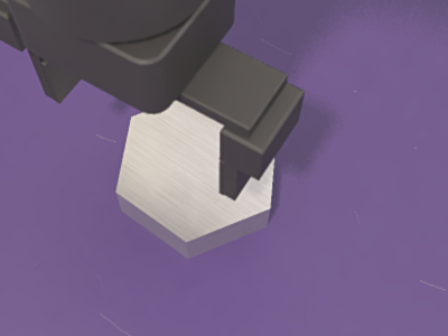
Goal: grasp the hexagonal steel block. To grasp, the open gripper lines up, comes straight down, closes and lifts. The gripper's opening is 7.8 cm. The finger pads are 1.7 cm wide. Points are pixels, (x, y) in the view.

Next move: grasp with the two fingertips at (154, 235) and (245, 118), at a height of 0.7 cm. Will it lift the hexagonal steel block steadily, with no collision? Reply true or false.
true
